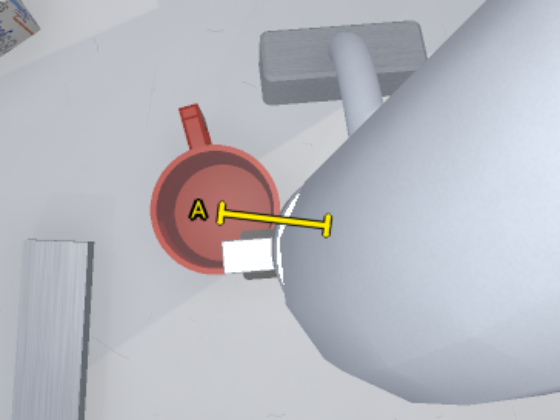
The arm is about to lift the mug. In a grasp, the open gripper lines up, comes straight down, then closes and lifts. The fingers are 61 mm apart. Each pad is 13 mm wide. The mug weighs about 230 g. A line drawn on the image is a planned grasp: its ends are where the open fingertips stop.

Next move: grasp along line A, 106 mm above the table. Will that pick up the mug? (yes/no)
no
